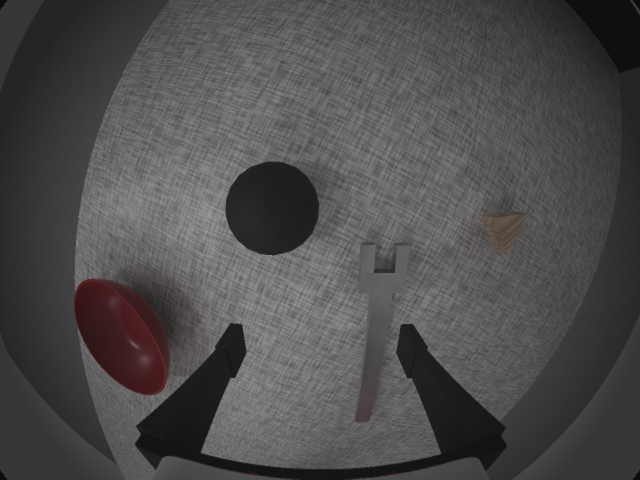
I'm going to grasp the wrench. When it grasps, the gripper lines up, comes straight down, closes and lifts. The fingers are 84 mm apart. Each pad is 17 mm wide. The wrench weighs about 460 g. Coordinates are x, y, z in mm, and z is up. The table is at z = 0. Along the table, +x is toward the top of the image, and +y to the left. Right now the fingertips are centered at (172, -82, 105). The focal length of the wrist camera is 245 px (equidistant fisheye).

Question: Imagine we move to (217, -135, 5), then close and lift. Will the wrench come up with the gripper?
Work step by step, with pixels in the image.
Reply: Open fingertips: (335, 230) and (425, 230)
Their height above the table: 5 mm
Way in: clear.
Between the pads: nothing. They close 3 mm to the side of it.
Answer: No
